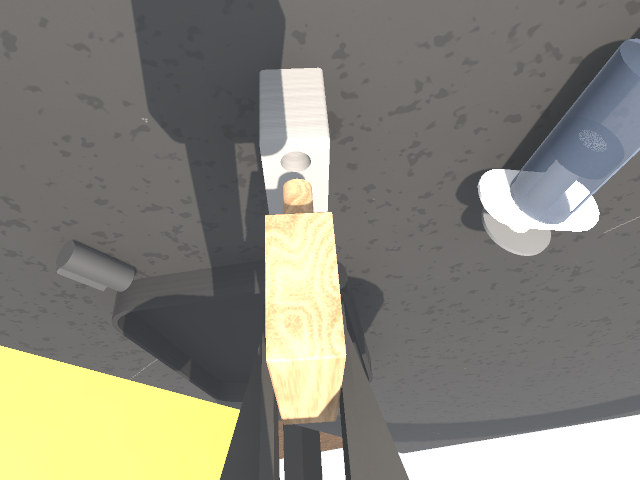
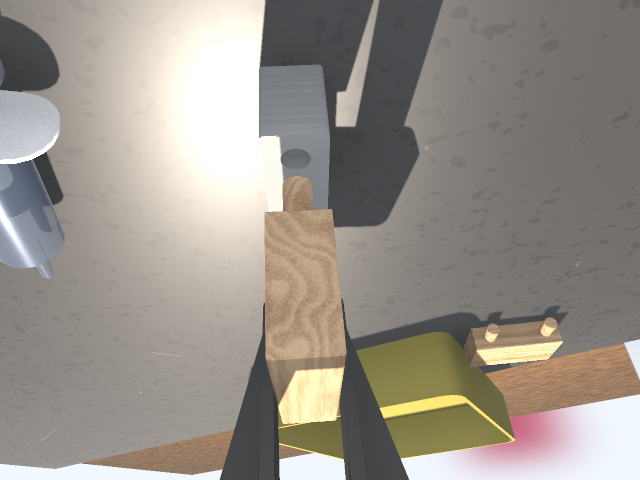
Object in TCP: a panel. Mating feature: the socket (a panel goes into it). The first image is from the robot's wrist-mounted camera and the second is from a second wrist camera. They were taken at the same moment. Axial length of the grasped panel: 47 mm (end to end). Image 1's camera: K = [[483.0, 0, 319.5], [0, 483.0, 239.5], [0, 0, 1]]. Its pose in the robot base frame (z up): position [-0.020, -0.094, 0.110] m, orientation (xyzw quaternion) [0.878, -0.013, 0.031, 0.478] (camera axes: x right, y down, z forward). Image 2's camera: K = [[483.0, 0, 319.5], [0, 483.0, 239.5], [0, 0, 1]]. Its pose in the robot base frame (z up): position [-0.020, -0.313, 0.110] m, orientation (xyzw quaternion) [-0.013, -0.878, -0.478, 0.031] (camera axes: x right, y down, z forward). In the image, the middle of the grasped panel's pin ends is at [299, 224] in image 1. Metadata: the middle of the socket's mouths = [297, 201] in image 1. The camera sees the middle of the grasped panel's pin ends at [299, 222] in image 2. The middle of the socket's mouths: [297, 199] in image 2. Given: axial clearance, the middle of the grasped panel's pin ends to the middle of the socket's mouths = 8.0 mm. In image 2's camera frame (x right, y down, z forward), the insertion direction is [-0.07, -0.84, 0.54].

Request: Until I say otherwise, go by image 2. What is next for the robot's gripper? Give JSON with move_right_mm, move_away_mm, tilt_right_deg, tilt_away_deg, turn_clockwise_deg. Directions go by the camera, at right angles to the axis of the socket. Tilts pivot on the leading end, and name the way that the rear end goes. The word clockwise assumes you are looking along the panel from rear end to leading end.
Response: {"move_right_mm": 0.0, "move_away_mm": 0.0, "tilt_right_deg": 0, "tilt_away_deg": 0, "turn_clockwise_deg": 0}
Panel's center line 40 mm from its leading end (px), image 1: [306, 366]
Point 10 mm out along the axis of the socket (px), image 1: [299, 230]
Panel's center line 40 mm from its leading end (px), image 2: [306, 364]
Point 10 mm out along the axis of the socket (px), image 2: [299, 228]
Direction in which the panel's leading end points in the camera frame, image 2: [-0.07, -0.84, 0.54]
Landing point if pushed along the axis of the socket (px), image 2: [297, 199]
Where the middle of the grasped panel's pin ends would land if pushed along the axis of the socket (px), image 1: [297, 201]
